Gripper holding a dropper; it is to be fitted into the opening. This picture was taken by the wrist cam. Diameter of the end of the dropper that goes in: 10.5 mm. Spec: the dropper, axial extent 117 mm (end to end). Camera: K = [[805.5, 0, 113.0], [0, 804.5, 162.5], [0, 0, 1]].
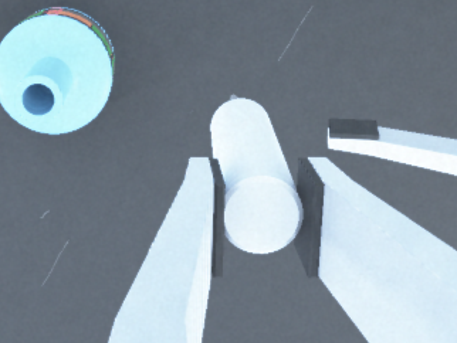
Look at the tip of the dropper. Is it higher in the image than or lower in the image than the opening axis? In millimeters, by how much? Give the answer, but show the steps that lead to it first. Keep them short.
Tip at (233, 97), opening at (38, 99)
Gap along the axis ≈ 29.5 mm
Pushed straight in, it lands at (225, 80)
Its miss has a component of 20.6 px up in the image
Scale that way ≈ 2.54 px/mm
Offset = 20.6 / 2.54 = 8.1 mm
Answer: 8.1 mm higher
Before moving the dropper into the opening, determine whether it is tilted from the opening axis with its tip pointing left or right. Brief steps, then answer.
Tip at (233, 97)
50 mm back along its center line: (242, 134)
If it were straight, that would be at (251, 135)
The difference has a component of 8.9 px left
At about 3.49 px/mm, that's 8.9 / 3.49 = 2.6 mm
Its back end leans asin(2.6 / 50) = 3° that way, so its tip points right
Answer: Right
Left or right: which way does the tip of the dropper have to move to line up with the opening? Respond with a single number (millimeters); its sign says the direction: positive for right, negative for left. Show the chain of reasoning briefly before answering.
Tip at (233, 97), opening at (38, 99)
Gap along the axis ≈ 29.5 mm
Pushed straight in, it lands at (225, 80)
Its miss has a component of 187.3 px right
Scale that way ≈ 2.59 px/mm
Offset = 187.3 / 2.59 = 72.3 mm
Answer: -72.3
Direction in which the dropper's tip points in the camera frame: [0.09, -0.29, 0.95]
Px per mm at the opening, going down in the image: 2.5
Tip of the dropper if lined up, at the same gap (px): (27, 118)
